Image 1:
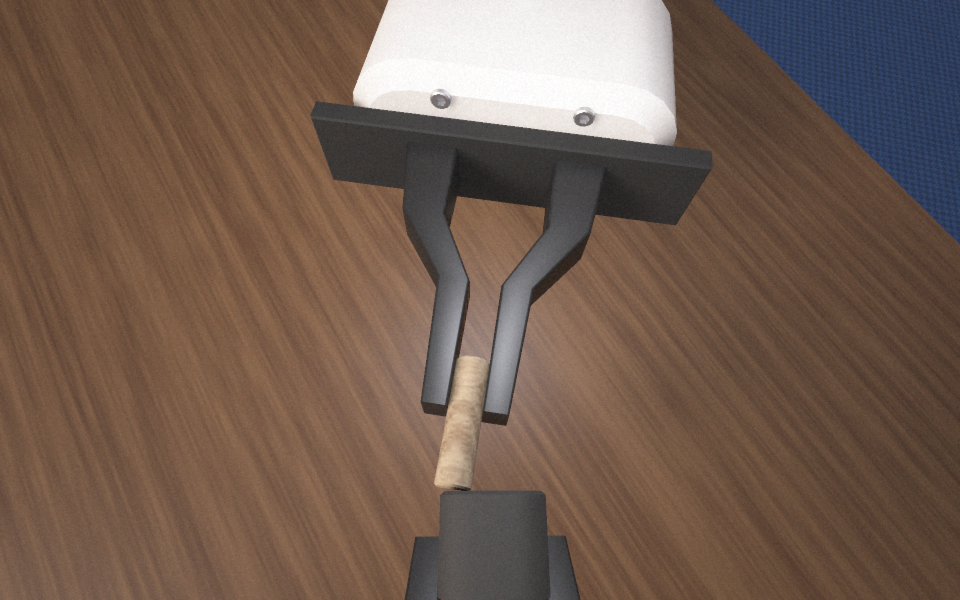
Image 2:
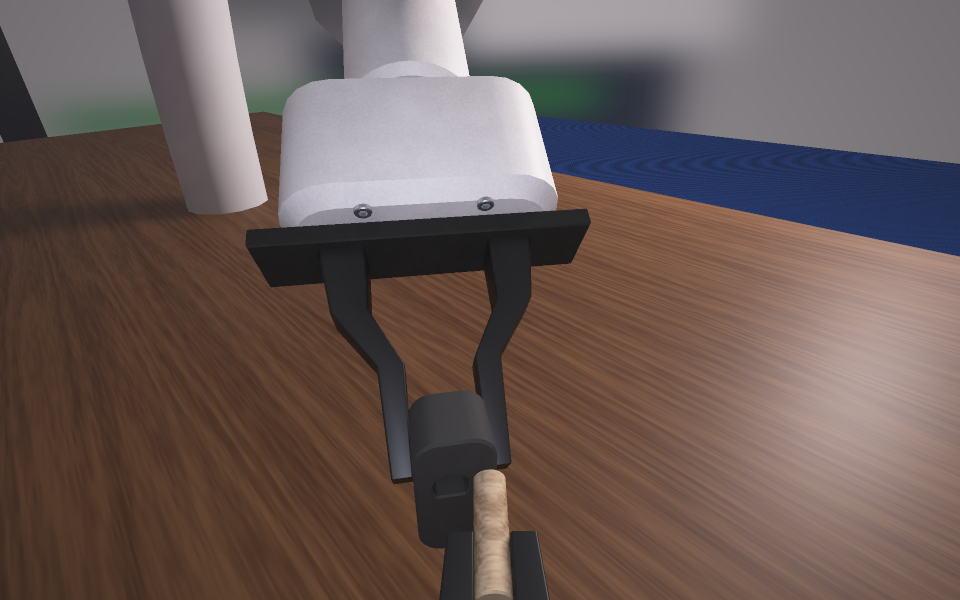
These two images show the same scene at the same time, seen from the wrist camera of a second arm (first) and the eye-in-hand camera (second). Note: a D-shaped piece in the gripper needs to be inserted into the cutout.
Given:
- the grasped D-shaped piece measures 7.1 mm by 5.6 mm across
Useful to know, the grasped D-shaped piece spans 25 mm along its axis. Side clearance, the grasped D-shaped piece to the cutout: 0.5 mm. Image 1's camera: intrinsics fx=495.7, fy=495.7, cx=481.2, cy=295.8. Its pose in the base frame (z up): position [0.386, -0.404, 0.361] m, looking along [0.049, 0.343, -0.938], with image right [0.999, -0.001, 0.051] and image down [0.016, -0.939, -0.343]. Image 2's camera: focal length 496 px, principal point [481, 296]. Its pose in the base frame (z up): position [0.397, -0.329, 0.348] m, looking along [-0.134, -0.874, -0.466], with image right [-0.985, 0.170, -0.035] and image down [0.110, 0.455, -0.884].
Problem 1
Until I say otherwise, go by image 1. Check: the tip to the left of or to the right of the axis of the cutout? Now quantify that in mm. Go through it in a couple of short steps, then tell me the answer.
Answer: Tip at [452, 488], cutout at [497, 492]
Gap along the axis ≈ 0.6 mm
Pushed straight in, it lands at [452, 492]
Its miss has a component of 44.8 px left
Scale that way ≈ 5.28 px/mm
Offset = 44.8 / 5.28 = 8.5 mm
Final answer: left, 8.5 mm
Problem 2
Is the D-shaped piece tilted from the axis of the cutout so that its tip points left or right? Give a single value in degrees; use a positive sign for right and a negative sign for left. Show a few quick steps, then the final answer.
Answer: Tip at [452, 488]
20 mm back along its center line: [469, 386]
If it were straight, that would be at [454, 383]
The difference has a component of 14.8 px right
At about 4.89 px/mm, that's 14.8 / 4.89 = 3.0 mm
Its rear end leans asin(3.0 / 20) = 9° that way, so its tip points left
Final answer: -9
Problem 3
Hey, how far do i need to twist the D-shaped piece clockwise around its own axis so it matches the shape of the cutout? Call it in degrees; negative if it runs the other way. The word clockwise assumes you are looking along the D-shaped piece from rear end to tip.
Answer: -8
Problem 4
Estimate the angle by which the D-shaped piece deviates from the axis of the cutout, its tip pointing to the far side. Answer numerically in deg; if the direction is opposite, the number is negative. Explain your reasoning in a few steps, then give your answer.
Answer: Tip at [452, 488]
20 mm back along its center line: [469, 386]
If it were straight, that would be at [454, 383]
The difference has a component of 1.8 px to the far side
At about 1.09 px/mm, that's 1.8 / 1.09 = 1.7 mm
Its rear end leans asin(1.7 / 20) = 5° that way, so its tip points to the near side
Final answer: -5
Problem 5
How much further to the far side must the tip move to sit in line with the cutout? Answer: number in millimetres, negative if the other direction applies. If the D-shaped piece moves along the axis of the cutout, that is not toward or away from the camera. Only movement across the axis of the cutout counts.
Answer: 2.4
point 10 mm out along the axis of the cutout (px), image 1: [496, 438]
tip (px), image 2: [489, 478]
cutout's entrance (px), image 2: [451, 488]
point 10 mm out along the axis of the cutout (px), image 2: [456, 528]
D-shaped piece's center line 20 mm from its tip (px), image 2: [492, 570]
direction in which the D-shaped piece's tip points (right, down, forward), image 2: [-0.02, -0.57, 0.82]
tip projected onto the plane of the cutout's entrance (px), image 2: [488, 475]
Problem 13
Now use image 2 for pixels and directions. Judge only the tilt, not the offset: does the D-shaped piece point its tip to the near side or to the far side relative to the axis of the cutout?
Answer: near side
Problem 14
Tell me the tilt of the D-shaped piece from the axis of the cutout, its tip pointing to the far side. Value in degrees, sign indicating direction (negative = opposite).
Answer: -4
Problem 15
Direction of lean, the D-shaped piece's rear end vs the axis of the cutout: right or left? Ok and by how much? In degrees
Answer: left, 9°
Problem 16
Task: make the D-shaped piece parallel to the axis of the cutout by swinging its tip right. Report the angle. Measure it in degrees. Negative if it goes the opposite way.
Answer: -9
